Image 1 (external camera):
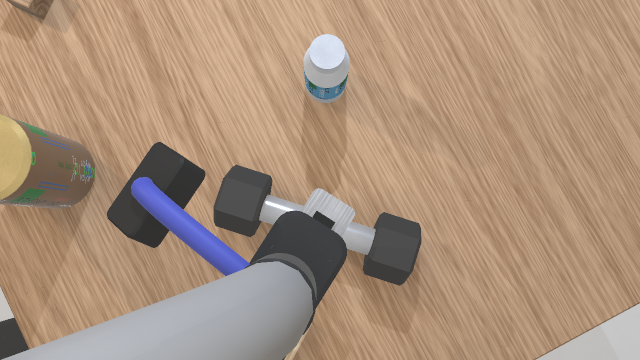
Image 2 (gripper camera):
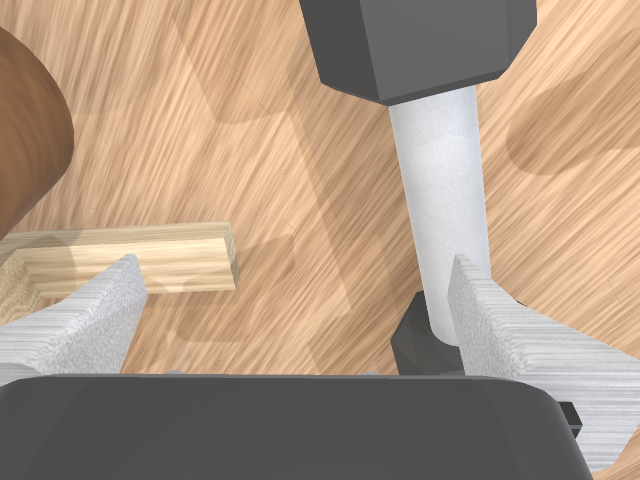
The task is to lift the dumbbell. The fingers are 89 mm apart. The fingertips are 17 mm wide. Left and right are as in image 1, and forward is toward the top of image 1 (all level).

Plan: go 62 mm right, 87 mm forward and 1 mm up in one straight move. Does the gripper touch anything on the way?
No.
